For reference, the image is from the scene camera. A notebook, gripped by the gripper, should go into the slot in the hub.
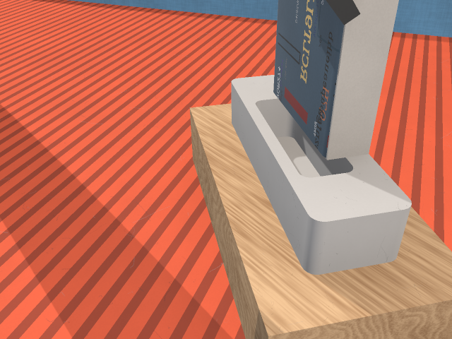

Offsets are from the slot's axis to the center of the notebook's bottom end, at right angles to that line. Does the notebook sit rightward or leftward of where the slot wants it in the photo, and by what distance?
Rightward, 7.8 mm

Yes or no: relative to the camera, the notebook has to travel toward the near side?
Yes

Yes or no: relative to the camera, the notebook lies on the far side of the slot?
Yes

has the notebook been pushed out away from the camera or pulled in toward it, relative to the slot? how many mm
pushed out away from the camera, 10.8 mm
